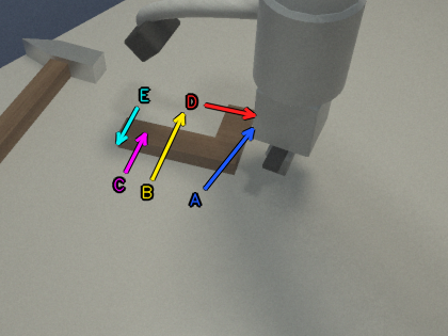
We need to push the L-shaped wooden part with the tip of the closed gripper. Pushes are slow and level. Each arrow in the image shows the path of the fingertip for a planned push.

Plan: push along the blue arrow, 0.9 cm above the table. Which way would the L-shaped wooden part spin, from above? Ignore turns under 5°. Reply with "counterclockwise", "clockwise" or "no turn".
counterclockwise
